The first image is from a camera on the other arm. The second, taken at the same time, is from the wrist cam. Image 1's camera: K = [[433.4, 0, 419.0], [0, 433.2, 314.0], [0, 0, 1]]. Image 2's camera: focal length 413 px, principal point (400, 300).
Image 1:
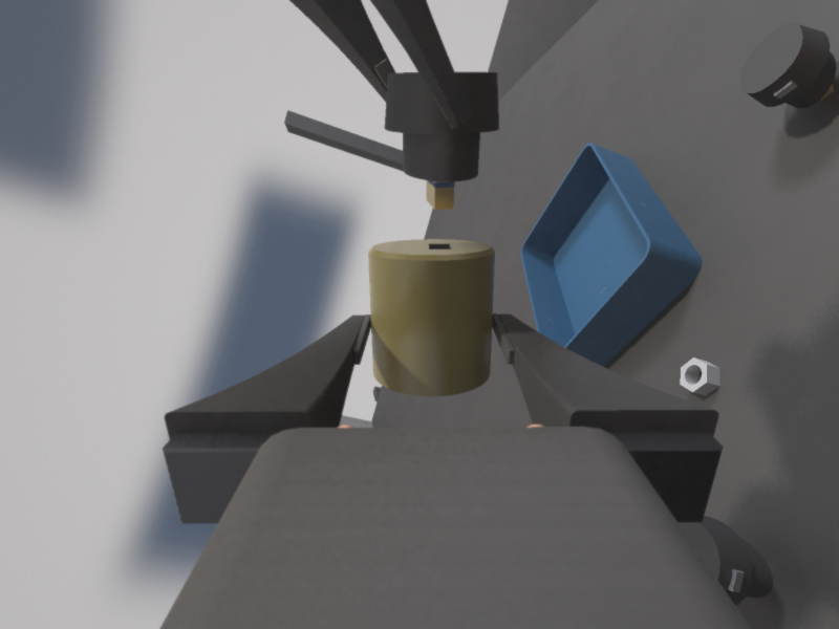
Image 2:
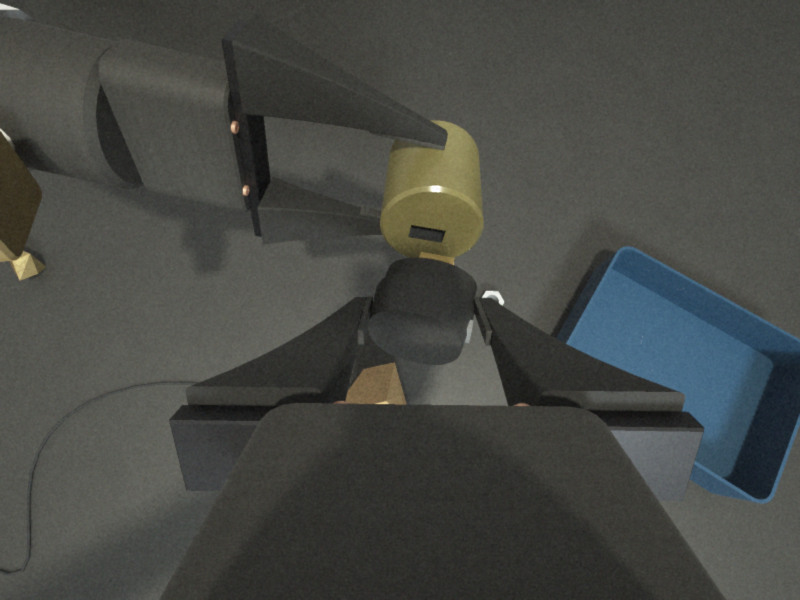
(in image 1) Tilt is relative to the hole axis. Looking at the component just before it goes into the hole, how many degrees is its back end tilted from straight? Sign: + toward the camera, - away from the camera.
+11°
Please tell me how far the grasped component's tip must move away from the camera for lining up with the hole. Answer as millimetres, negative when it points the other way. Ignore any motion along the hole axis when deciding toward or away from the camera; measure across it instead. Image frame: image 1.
-5.1
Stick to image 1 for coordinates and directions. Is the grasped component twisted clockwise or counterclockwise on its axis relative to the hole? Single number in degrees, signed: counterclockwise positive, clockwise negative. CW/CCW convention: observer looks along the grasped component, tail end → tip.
11
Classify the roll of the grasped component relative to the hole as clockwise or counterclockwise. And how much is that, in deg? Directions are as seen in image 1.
counterclockwise, 11 deg
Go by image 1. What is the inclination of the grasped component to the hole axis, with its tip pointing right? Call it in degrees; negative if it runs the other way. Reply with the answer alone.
-1
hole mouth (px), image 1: (439, 246)
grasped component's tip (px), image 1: (439, 204)
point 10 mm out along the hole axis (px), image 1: (439, 218)
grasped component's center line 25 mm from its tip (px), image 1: (440, 129)
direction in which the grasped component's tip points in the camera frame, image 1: [0.01, 0.88, 0.47]
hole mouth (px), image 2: (426, 234)
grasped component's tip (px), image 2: (437, 260)
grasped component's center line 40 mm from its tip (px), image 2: (414, 336)
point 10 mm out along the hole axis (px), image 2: (426, 250)
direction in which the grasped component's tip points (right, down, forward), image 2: [0.26, -0.77, 0.59]
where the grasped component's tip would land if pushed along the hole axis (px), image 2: (437, 236)
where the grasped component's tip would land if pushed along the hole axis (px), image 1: (439, 244)
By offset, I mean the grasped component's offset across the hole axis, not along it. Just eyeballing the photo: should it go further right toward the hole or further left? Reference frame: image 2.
It should go further left.
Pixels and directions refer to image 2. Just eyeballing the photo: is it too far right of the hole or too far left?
It's too far right.
